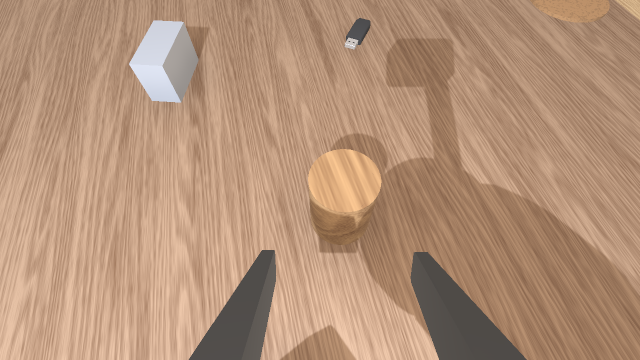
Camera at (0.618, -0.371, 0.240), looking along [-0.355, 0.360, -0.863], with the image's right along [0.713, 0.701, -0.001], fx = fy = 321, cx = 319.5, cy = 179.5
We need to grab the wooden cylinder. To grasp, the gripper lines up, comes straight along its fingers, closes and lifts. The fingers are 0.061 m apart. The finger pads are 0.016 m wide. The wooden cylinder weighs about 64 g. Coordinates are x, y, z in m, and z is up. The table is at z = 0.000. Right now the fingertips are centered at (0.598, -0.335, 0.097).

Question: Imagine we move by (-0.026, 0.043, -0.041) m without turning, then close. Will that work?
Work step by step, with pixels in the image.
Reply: Open fingertips: (307, 205) and (403, 206)
Their height above the table: 0.056 m
Way in: clear.
The fingers overlap it by 0.008 m from their tips.
They meet a corner or a slope.
That's too steep for friction to hold.
Answer: No.
